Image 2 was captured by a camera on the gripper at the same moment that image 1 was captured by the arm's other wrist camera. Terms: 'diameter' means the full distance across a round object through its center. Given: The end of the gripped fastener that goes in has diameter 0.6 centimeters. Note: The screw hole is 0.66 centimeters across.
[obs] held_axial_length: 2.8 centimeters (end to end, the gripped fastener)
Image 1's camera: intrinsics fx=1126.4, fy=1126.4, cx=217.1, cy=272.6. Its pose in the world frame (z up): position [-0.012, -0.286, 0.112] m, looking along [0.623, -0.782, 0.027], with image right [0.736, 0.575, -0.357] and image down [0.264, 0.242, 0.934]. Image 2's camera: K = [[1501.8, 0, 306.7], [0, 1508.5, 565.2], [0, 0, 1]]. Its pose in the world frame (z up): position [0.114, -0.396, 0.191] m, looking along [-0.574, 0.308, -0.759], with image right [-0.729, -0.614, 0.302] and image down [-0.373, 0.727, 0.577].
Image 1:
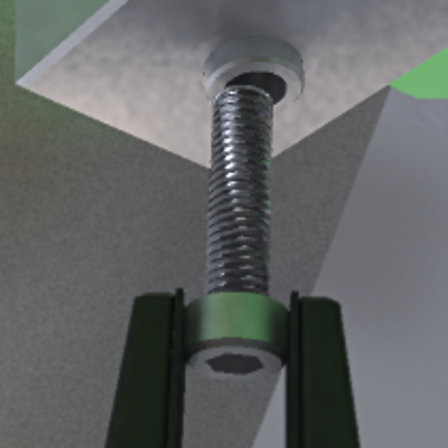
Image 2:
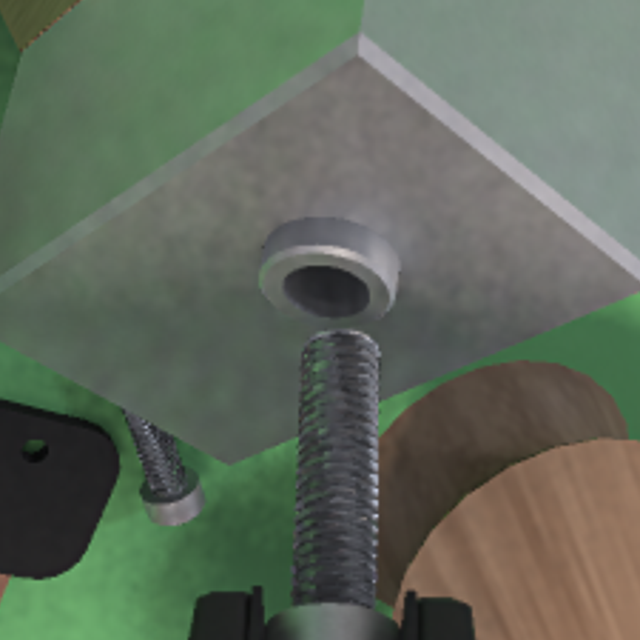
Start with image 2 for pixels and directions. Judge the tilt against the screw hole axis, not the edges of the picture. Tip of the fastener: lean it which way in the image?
Right
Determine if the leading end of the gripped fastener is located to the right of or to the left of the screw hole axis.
Right
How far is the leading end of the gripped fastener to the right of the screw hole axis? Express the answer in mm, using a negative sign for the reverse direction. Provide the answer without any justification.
1.7
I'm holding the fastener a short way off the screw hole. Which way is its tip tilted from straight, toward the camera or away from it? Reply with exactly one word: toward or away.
away
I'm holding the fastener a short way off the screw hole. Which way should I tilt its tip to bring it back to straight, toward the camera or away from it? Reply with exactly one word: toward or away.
toward
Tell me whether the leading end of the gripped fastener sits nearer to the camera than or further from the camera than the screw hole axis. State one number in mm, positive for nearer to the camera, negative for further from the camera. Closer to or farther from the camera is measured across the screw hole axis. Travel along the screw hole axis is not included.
-2.6
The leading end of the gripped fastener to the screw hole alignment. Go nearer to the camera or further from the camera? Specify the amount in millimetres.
Nearer, 2.6 mm
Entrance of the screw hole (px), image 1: (255, 91)
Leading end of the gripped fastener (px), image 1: (242, 101)
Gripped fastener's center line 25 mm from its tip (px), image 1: (236, 337)
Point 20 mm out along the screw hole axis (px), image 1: (273, 265)
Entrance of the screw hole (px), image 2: (326, 292)
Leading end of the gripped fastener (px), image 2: (340, 350)
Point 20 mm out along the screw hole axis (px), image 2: (287, 535)
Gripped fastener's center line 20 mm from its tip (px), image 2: (333, 595)
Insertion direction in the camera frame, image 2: [0.14, -0.90, 0.41]
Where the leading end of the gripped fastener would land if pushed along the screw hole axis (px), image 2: (346, 315)
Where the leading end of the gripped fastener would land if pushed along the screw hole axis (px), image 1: (240, 75)
